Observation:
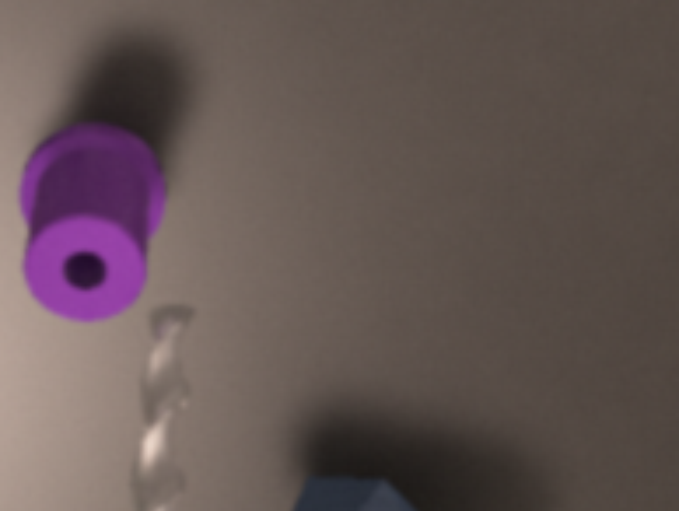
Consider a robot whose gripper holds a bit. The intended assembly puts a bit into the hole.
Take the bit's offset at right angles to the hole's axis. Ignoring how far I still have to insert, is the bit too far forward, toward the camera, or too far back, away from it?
It's too far forward.
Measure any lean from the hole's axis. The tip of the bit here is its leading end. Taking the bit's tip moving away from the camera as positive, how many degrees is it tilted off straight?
-6°
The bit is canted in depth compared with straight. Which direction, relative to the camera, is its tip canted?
Toward the camera
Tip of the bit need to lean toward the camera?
No
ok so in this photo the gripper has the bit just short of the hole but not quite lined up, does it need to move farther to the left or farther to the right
farther to the left
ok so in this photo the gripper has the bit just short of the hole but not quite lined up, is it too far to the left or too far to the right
too far to the right
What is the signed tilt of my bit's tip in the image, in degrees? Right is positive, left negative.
2°
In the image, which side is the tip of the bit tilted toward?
Right
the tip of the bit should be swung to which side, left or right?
left
